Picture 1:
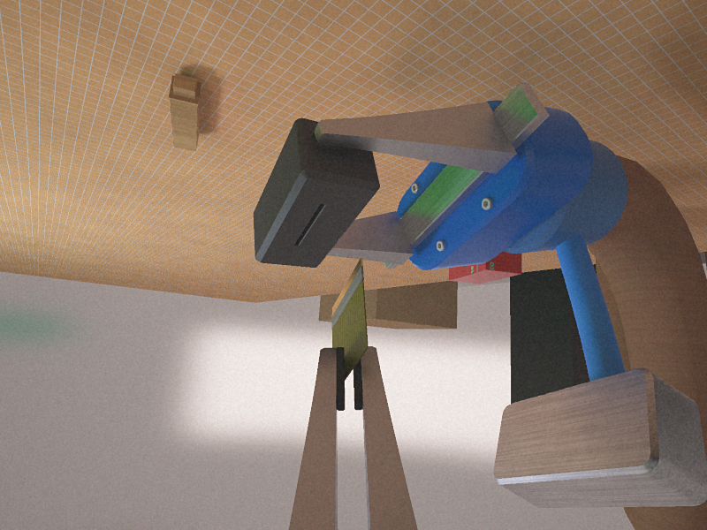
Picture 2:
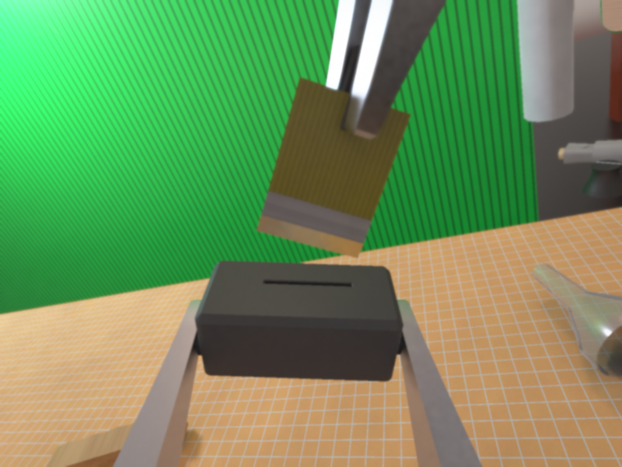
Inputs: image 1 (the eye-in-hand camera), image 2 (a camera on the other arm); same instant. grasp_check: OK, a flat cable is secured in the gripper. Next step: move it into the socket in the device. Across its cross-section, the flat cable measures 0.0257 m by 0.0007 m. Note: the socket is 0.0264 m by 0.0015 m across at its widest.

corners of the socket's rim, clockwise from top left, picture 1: (320, 204), (325, 205), (298, 245), (294, 245)
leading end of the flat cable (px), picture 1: (346, 284)
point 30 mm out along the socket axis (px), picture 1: (317, 304)
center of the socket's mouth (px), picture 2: (308, 283)

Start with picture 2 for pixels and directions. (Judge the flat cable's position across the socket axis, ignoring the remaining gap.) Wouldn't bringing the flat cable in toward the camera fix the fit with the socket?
No
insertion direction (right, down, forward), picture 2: [-0.03, 0.85, 0.53]
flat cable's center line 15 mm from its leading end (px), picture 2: (327, 186)
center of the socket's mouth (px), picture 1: (308, 226)
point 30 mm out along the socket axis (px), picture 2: (310, 193)
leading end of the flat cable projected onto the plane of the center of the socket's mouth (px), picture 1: (338, 230)
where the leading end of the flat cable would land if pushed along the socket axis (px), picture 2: (306, 310)

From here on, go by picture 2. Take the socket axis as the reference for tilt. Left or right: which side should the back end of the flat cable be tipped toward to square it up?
Left
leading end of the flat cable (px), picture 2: (308, 244)

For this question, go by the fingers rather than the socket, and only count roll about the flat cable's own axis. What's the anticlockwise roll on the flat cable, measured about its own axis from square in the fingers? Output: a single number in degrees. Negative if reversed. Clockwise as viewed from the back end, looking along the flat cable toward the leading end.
-23
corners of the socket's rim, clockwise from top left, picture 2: (264, 280), (351, 282), (352, 286), (263, 283)

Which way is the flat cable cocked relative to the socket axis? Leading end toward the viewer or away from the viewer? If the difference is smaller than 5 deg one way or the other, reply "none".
toward

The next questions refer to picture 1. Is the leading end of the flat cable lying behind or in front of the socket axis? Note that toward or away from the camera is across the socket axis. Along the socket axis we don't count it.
behind

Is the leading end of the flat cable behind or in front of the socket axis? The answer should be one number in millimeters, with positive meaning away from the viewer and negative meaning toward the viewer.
5
